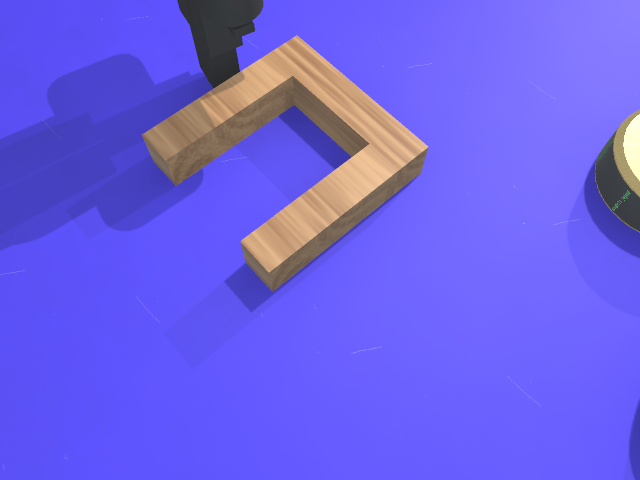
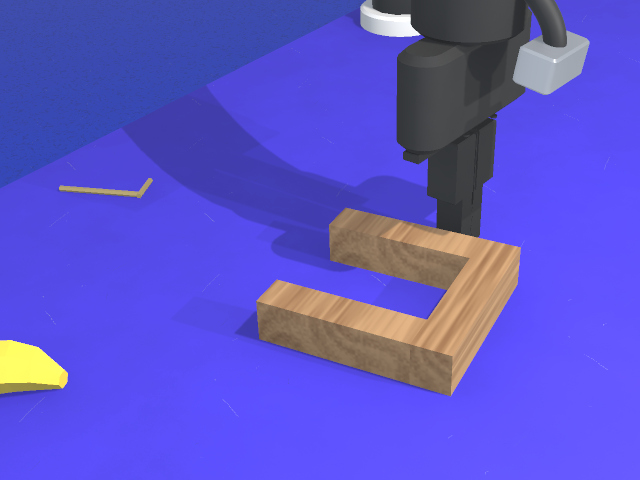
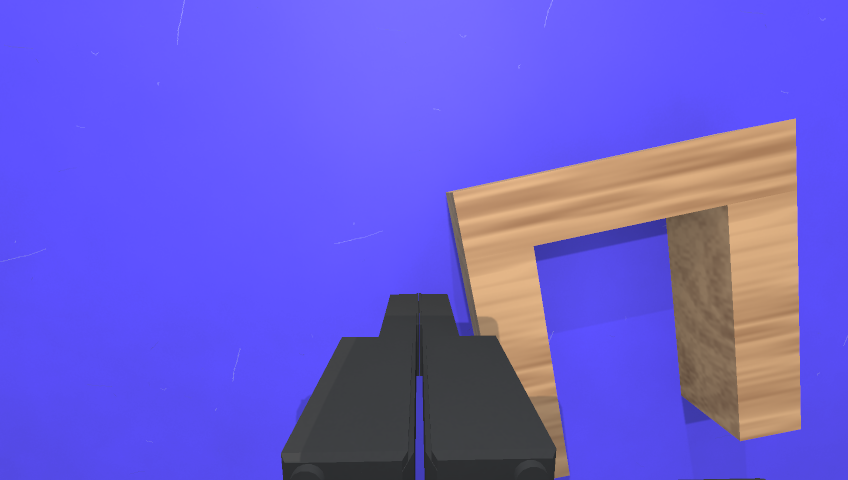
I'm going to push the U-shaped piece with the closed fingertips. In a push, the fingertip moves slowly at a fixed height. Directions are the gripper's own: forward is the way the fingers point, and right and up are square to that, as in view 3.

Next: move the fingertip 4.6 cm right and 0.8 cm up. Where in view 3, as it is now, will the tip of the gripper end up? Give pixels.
[519, 295]

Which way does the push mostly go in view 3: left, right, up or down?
right

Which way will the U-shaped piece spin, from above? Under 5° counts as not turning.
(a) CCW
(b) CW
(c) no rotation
c

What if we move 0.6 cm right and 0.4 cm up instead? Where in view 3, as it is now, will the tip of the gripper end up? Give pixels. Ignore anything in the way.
[432, 304]
